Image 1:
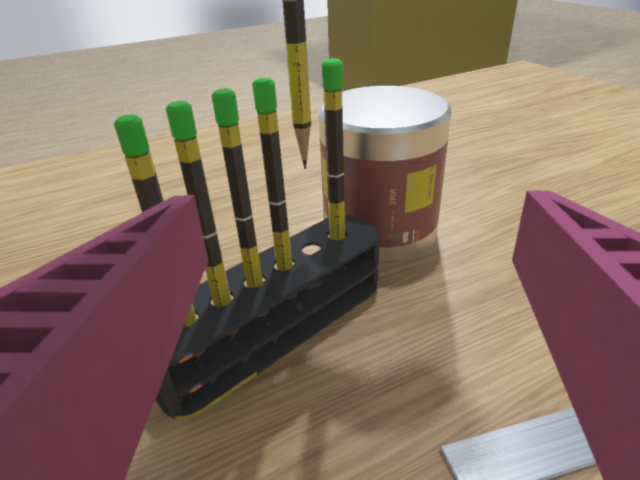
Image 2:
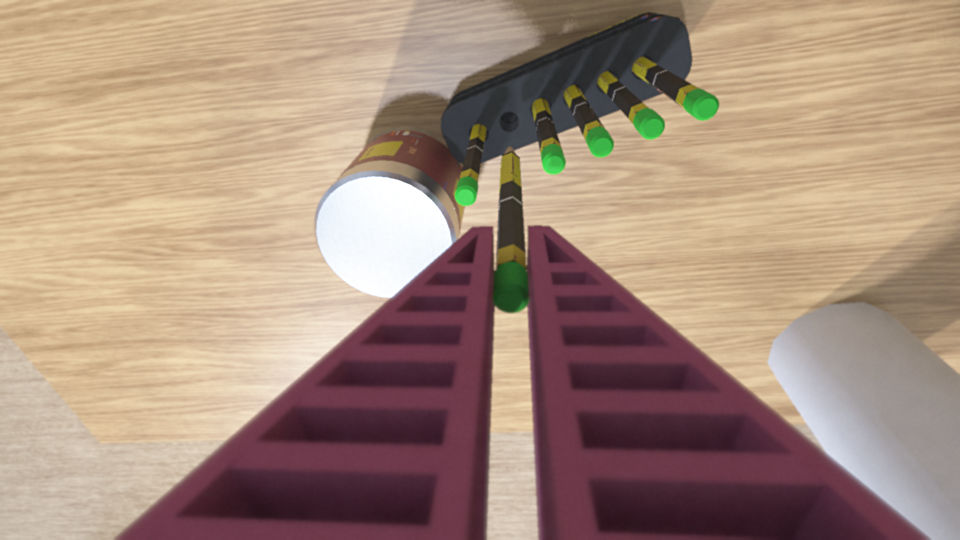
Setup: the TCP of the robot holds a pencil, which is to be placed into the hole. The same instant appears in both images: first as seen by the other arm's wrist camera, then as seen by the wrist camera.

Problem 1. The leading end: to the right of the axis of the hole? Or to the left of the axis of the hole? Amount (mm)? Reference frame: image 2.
0 mm
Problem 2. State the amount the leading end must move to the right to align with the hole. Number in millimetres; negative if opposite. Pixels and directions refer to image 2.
0
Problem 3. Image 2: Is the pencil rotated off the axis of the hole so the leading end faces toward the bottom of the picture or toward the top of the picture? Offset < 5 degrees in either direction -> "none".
none
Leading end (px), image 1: (305, 169)
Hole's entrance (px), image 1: (311, 247)
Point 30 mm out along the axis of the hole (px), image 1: (307, 186)
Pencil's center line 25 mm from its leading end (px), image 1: (300, 104)
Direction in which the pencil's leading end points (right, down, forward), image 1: [0.05, 0.82, 0.57]
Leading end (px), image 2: (510, 146)
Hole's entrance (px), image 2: (509, 121)
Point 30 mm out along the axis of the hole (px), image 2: (509, 140)
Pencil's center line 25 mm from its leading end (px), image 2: (510, 168)
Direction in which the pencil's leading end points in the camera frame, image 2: [0.06, -0.53, 0.84]
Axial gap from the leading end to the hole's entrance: 37 mm
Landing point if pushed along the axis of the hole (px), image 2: (510, 121)
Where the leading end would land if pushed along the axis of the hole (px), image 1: (310, 248)
